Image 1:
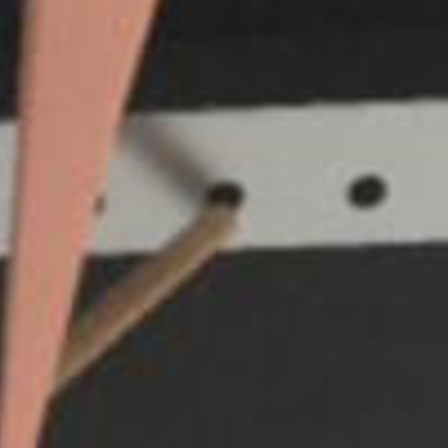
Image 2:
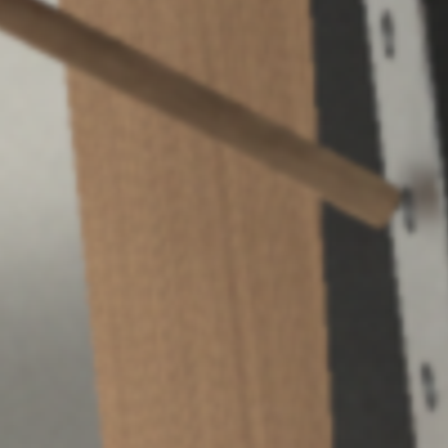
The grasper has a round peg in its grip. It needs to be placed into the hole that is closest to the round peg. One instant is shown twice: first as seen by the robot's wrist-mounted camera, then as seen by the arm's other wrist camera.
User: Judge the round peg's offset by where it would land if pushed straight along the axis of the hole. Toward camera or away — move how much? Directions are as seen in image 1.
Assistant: 2.0 mm toward the camera.

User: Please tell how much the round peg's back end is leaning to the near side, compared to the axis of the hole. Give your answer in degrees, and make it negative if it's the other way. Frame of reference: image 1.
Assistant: +14

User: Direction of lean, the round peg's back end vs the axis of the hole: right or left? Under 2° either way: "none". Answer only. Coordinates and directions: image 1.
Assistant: Left

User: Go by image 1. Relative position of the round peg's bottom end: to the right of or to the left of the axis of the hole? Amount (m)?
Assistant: Left, 0.0006 m
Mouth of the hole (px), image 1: (225, 197)
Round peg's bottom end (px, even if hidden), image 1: (222, 218)
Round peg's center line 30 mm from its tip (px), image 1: (90, 333)
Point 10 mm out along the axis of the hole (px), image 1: (232, 249)
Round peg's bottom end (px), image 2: (391, 208)
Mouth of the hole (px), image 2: (408, 209)
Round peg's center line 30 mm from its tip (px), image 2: (106, 59)
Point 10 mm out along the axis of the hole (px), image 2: (301, 222)
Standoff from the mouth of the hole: 0.0011 m
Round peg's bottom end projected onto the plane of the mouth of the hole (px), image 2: (402, 207)
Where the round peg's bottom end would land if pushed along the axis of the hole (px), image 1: (222, 213)

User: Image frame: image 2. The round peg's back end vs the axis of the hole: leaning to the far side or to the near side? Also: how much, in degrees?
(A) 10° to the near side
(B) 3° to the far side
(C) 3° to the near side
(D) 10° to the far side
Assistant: A

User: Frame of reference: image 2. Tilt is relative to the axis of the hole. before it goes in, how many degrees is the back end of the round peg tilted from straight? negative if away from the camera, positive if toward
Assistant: +10°
